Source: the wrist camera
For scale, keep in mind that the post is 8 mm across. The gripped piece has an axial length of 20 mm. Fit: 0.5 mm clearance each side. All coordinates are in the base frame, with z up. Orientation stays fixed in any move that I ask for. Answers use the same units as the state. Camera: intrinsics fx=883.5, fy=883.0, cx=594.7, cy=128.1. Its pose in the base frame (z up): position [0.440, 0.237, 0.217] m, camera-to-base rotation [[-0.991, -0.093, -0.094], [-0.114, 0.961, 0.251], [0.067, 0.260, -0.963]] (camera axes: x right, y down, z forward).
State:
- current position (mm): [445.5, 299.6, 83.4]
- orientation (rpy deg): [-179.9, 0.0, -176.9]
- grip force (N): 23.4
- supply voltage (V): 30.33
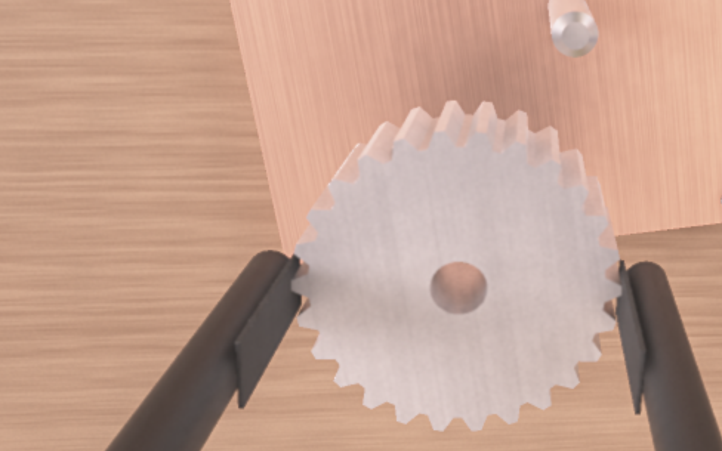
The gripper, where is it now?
[445.5, 299.6, 83.4]
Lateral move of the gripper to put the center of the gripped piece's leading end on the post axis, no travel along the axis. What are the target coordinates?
[430.3, 261.4, 83.4]
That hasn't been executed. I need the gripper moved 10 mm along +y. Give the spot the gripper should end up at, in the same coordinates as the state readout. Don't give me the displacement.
[445.5, 309.6, 83.4]
